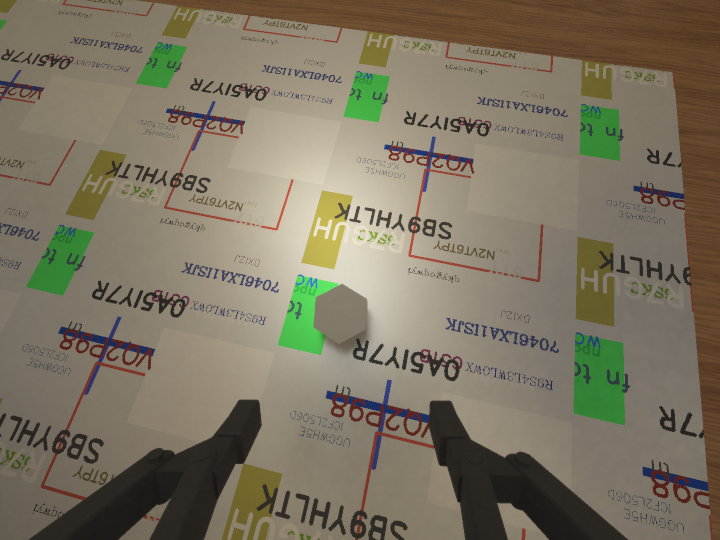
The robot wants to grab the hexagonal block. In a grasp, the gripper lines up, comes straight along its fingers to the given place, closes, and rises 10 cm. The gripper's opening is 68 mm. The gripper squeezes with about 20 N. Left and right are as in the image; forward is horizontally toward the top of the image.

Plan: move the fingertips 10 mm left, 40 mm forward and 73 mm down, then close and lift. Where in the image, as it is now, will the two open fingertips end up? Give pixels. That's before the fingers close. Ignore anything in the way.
(288, 330) and (389, 330)

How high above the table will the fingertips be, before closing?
38 mm

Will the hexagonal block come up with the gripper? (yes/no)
no

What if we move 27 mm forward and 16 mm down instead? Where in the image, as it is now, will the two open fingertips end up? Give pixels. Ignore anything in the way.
(277, 346) and (419, 347)

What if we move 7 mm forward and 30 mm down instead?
(282, 388) and (416, 389)

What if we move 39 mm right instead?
(356, 413) and (527, 414)

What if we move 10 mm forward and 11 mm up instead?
(254, 389) and (432, 390)

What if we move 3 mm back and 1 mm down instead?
(260, 421) and (429, 423)

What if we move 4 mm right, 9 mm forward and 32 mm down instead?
(290, 385) and (424, 385)

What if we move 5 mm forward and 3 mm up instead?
(259, 401) and (429, 402)
